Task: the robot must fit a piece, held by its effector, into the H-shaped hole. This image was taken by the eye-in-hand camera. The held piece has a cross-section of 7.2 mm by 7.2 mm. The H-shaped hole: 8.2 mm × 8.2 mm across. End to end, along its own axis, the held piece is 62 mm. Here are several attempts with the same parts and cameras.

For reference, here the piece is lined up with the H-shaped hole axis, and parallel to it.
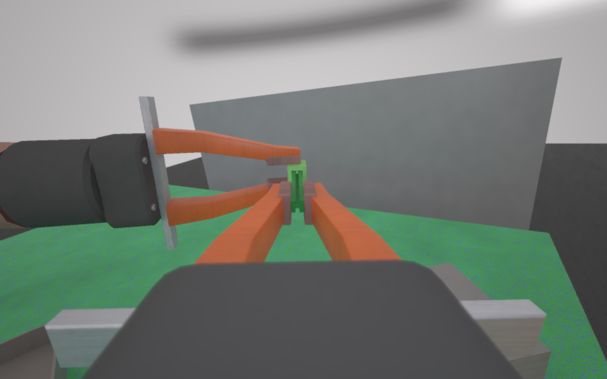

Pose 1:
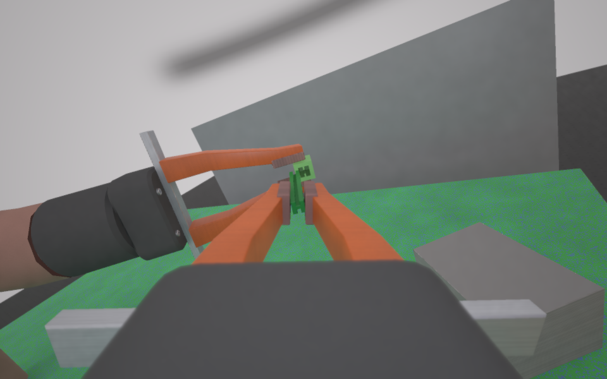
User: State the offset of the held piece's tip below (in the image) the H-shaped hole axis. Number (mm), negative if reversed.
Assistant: 1.5

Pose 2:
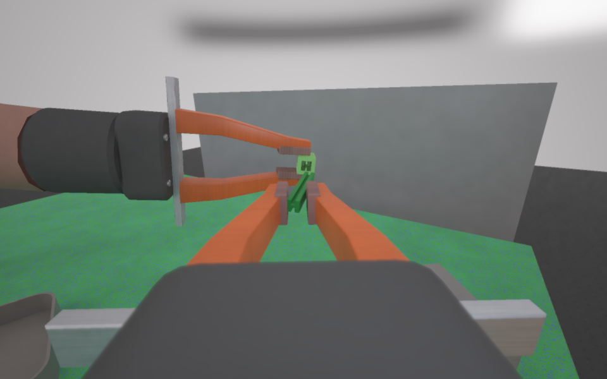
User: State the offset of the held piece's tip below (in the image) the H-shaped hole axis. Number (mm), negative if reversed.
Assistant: 4.1

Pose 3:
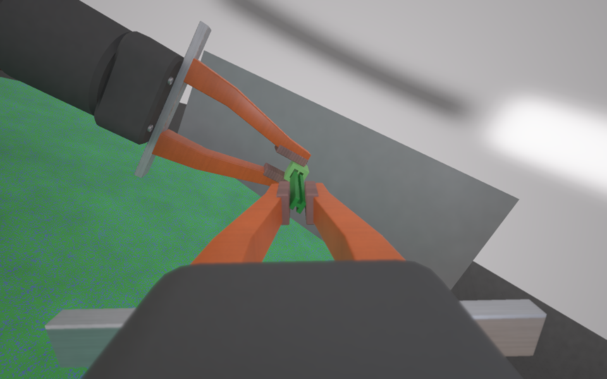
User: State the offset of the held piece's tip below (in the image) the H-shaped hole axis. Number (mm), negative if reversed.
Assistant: -0.2

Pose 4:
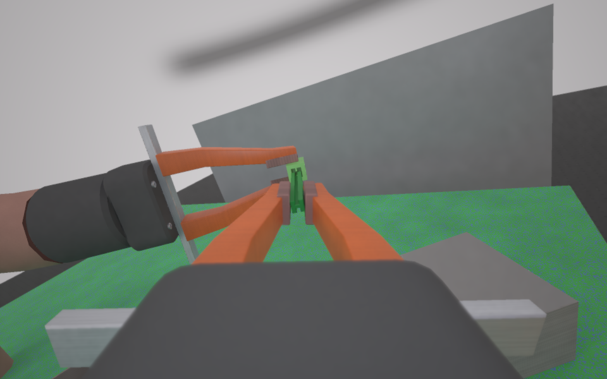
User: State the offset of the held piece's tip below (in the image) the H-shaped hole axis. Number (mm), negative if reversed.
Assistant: 0.0

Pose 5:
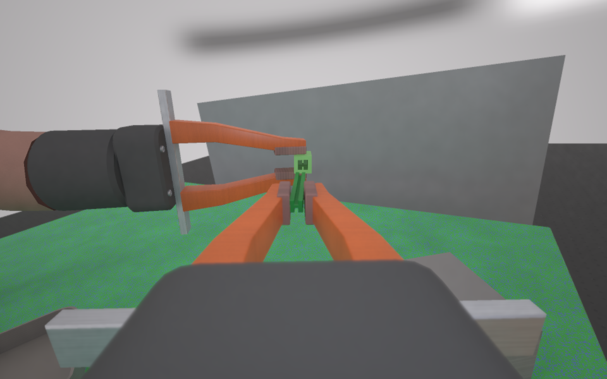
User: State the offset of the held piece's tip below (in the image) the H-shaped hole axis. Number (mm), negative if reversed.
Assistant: 4.9

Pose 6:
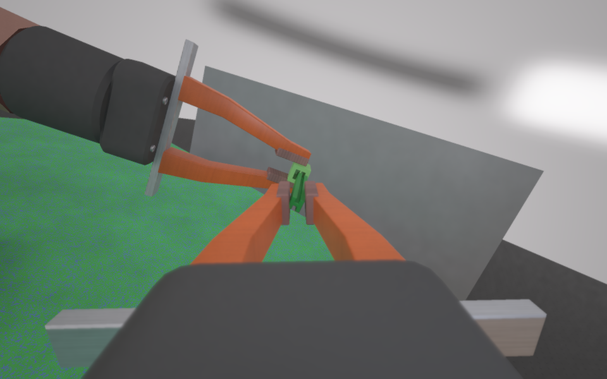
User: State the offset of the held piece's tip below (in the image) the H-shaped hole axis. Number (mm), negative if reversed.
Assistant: 0.2

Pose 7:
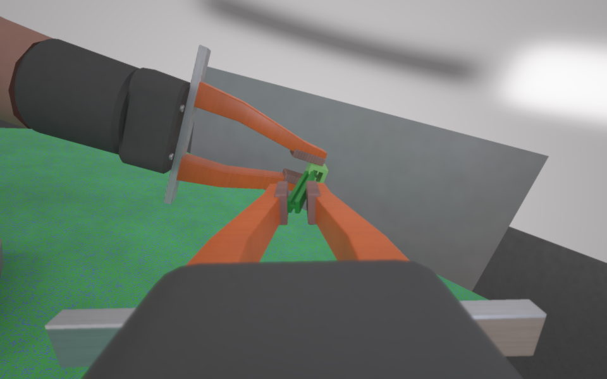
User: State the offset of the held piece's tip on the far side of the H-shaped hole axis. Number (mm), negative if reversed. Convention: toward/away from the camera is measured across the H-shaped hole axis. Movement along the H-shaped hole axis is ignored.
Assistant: -4.0
